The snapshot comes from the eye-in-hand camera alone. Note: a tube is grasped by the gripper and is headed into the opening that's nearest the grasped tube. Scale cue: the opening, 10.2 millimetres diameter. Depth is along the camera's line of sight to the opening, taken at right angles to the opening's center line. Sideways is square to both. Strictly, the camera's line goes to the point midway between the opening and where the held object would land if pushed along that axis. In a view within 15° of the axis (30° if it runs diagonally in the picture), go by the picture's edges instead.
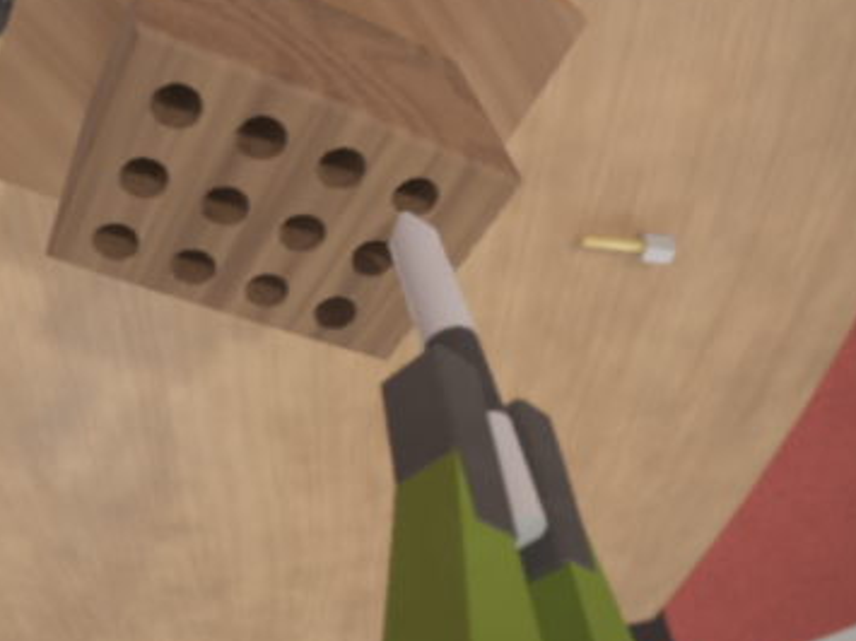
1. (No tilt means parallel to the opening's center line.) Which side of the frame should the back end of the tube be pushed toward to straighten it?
Left

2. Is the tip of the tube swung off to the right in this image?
No.

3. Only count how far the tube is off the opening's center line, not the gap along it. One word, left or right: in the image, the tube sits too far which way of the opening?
left

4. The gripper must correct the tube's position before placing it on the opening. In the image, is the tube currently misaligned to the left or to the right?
To the left

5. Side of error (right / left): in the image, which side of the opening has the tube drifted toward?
Left

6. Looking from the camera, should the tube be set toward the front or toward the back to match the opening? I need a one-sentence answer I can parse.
It should be set toward the back.
